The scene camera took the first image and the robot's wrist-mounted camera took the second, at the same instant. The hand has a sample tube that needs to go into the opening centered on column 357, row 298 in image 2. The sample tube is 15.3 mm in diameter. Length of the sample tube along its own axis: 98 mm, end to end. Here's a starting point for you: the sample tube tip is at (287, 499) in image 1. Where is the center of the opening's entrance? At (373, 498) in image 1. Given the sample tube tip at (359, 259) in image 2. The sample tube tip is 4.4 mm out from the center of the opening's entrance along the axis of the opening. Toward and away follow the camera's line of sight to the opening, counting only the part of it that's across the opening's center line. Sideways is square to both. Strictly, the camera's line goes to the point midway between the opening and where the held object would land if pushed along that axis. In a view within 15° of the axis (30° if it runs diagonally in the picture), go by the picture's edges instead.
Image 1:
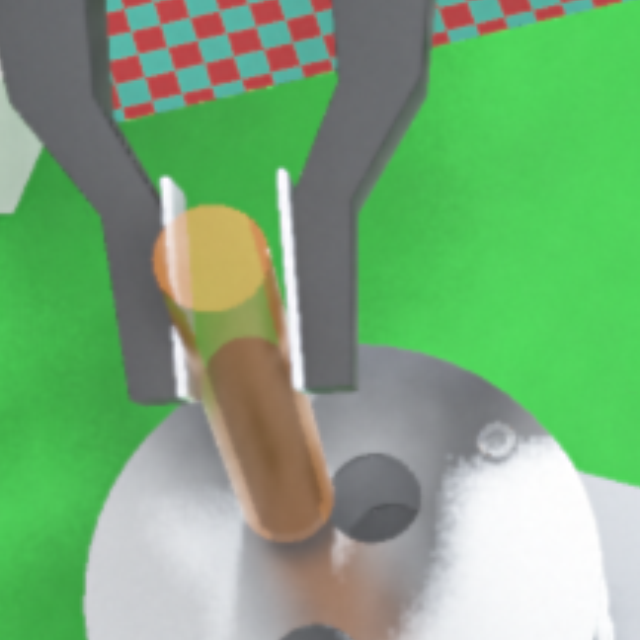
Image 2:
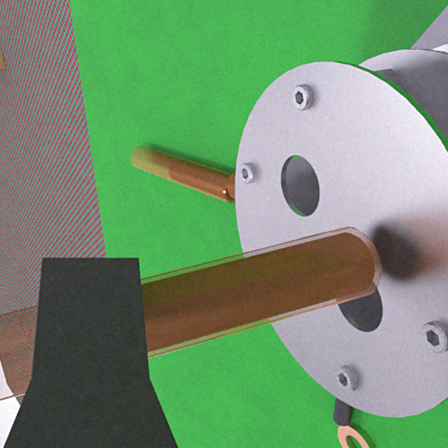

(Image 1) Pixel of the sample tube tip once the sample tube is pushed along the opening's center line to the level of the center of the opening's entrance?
(291, 509)
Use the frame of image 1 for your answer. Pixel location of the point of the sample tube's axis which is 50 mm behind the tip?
(252, 389)
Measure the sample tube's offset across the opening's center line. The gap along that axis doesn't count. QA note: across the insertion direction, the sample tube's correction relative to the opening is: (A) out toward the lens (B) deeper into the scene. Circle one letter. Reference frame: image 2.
B
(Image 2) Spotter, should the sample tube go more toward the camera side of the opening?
No
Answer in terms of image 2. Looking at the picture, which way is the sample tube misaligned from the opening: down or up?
Up
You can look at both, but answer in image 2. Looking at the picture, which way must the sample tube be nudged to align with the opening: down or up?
Down
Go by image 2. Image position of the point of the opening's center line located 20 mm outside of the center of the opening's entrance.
(283, 319)
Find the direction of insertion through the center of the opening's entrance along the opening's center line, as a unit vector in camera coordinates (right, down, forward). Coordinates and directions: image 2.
[0.94, -0.18, 0.29]
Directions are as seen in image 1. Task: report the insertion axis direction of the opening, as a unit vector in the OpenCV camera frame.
[0.03, 0.30, 0.95]
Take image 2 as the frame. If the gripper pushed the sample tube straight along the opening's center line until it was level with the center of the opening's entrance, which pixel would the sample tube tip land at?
(375, 255)
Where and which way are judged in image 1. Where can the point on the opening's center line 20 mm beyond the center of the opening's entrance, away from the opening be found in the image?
(357, 454)
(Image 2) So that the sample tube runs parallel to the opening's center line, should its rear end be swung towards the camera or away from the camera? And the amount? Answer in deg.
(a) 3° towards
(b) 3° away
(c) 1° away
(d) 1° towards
a
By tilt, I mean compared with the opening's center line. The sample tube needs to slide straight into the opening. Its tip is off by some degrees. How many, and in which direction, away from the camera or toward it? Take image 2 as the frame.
3 degrees, toward the camera.
